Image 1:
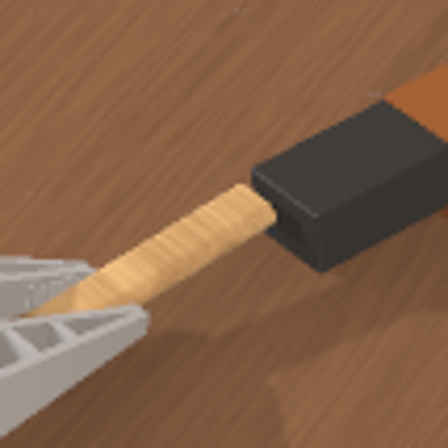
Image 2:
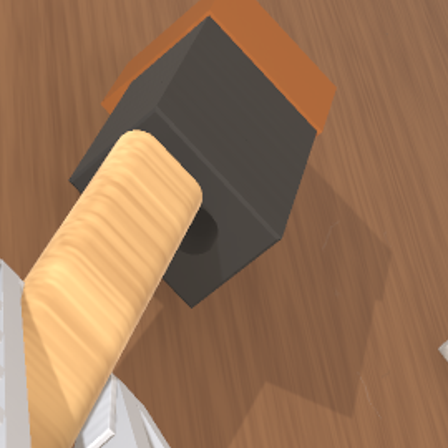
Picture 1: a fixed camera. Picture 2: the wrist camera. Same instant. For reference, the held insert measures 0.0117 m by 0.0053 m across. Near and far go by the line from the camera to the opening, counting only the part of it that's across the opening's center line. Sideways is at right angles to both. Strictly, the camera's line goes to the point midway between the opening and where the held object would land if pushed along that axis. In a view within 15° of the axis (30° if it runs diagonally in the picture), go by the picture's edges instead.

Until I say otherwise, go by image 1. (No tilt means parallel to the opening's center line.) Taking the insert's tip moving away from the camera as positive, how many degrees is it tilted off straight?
-3°

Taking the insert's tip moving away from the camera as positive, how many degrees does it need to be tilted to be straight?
3°

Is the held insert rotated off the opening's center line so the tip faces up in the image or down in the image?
Up

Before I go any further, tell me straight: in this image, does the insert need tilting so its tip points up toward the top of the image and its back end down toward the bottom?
No

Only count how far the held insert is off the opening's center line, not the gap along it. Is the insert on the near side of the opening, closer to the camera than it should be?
No

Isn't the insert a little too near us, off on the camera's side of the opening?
No
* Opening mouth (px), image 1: (284, 221)
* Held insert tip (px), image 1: (257, 202)
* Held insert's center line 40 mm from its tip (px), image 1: (90, 306)
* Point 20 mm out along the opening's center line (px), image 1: (201, 265)
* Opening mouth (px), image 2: (173, 210)
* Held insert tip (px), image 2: (159, 172)
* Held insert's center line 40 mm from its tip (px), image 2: (43, 366)
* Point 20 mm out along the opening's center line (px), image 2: (135, 290)
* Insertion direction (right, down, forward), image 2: [0.21, -0.36, 0.91]
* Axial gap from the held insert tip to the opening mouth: 2.6 mm
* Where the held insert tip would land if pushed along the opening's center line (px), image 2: (164, 163)
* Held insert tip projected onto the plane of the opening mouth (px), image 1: (268, 197)

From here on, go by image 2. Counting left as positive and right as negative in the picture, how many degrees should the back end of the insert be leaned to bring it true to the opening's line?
-2°
